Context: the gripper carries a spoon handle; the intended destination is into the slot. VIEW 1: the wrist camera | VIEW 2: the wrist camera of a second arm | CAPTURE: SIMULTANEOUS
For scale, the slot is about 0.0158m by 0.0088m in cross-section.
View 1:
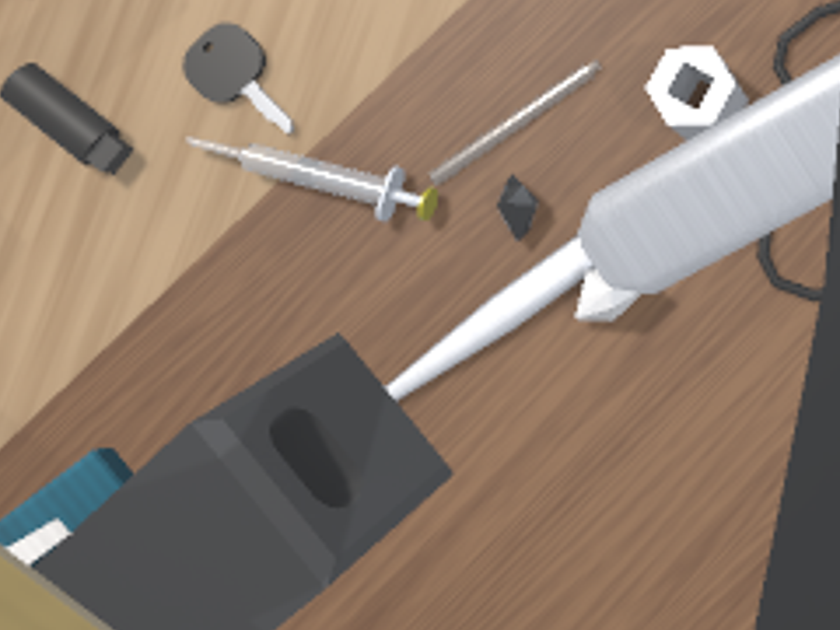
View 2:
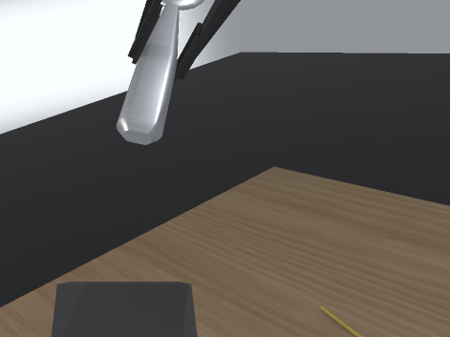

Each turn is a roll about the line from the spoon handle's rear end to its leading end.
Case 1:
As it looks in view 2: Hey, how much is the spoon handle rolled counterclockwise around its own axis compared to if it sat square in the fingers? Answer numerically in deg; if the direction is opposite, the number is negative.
14
